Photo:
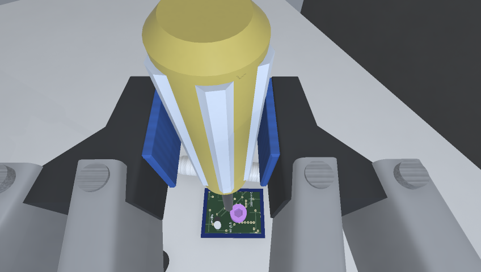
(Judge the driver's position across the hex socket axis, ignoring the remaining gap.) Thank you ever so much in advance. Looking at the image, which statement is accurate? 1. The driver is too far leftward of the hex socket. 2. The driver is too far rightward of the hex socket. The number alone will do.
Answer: 1
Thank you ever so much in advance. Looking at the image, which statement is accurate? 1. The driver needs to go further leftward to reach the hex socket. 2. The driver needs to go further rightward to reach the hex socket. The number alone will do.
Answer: 2
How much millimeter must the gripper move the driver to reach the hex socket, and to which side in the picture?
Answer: 7.6 mm to the right
